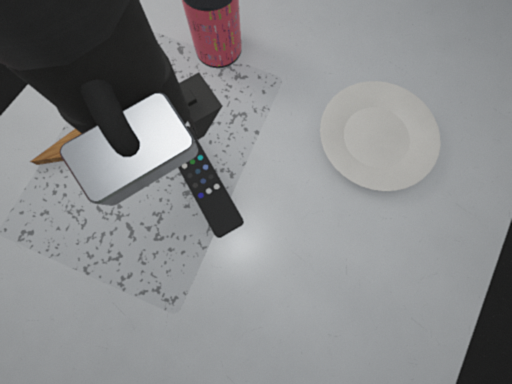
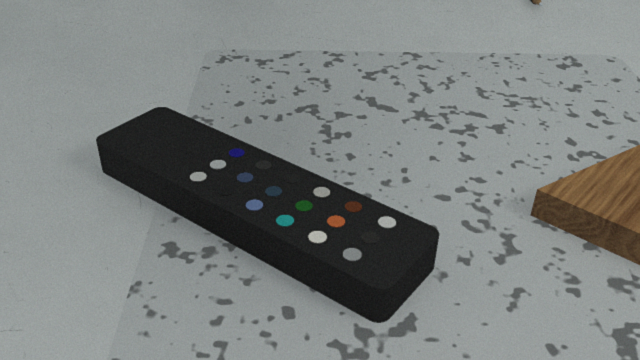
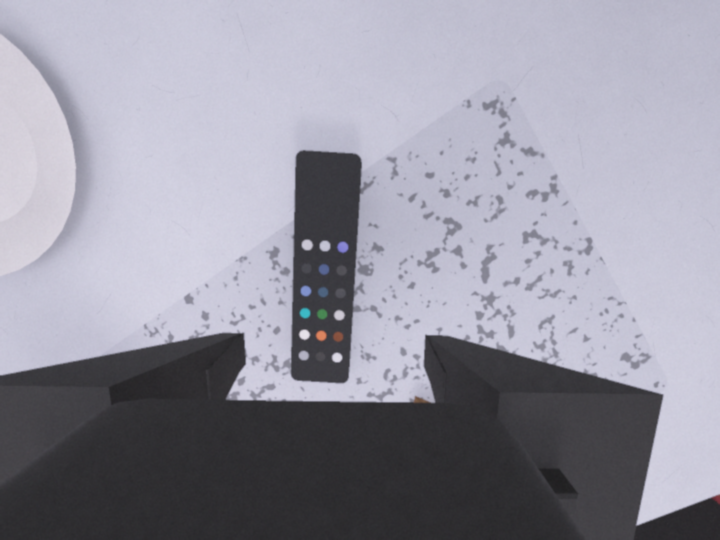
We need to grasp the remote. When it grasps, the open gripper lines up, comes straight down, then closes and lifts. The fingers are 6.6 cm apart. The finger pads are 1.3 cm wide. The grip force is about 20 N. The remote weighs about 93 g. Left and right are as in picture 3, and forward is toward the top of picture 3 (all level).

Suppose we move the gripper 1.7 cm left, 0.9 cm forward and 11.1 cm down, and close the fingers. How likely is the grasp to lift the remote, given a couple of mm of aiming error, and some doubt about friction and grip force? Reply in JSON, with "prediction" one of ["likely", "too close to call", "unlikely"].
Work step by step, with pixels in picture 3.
Open fingertips: (279, 270) and (371, 270)
Their height above the table: 0.7 cm
Way in: clear.
The fingers overlap it by 1.0 cm from their tips.
Width at the pads: 4.2 cm
Once gripped, the pads press on it head-on.
Weight: about 93 g
Center of mass: (325, 272), 0.2 cm horizontally from the middle of where it's gripped
The pads can hold that.
Answer: {"prediction": "likely"}

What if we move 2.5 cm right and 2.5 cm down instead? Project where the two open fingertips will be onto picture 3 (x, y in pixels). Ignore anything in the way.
(322, 324) and (469, 325)

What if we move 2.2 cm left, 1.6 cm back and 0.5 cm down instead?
(196, 381) and (362, 383)

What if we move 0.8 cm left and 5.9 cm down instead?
(270, 302) and (388, 303)

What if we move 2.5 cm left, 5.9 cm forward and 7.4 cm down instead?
(243, 194) and (359, 195)
